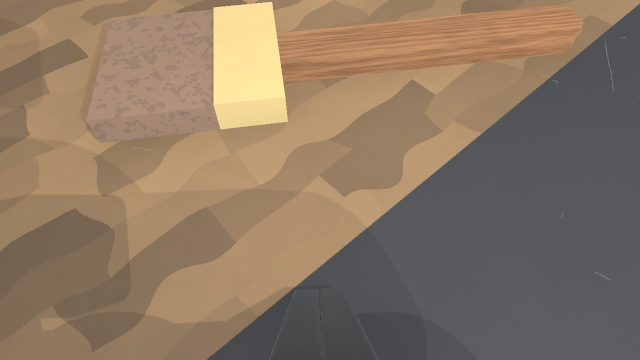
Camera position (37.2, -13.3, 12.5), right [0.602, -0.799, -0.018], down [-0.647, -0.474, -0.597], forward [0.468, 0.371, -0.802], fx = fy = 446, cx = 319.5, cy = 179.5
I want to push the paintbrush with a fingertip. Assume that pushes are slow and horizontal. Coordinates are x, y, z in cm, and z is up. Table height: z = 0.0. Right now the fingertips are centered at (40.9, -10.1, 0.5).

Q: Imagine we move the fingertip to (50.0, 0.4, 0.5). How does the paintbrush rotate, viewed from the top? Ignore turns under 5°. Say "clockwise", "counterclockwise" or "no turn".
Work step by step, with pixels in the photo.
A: The push goes from (319, 295) to (256, 16).
In the photo, it goes mostly up.
The center of mass is at (282, 57).
The push's line passes left of the center of mass.
Pushing up, left of the center of mass, turns it clockwise.
Answer: clockwise
